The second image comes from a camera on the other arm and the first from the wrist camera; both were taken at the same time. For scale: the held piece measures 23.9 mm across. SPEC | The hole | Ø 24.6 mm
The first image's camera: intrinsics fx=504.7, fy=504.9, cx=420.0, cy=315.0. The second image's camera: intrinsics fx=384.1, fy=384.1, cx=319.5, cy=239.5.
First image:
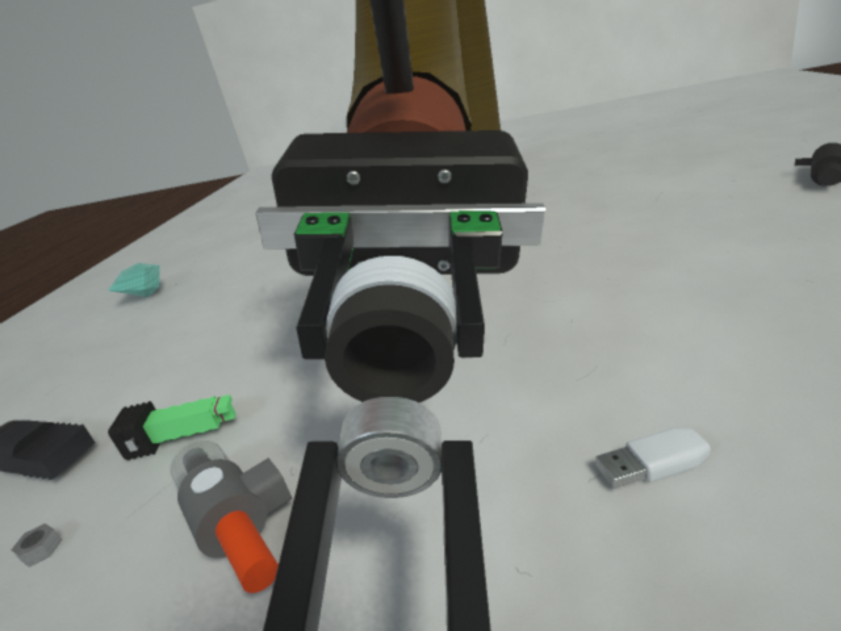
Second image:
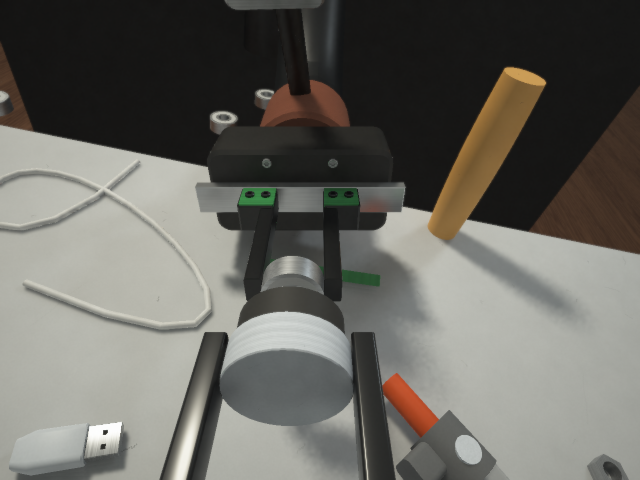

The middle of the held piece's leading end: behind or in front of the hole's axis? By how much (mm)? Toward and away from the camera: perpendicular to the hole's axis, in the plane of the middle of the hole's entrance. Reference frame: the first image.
5.9 mm behind
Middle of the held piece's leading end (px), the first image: [391, 432]
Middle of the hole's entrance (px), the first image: [389, 362]
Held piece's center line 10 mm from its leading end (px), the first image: [389, 466]
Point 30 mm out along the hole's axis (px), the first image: [381, 454]
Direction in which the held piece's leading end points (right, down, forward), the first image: [0.01, -0.59, 0.81]
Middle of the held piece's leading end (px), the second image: [292, 297]
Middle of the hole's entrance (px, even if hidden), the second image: [291, 324]
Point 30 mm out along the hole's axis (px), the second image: [296, 265]
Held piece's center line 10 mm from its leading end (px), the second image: [293, 279]
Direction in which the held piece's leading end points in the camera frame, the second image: [0.00, 0.60, -0.80]
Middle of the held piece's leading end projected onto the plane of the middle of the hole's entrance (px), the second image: [289, 336]
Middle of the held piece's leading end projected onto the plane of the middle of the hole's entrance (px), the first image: [395, 379]
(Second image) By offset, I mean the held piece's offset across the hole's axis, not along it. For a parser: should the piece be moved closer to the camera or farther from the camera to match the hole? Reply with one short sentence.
It should be moved closer to the camera.
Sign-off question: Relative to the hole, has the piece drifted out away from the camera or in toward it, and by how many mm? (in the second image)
Out away from the camera, 6.2 mm
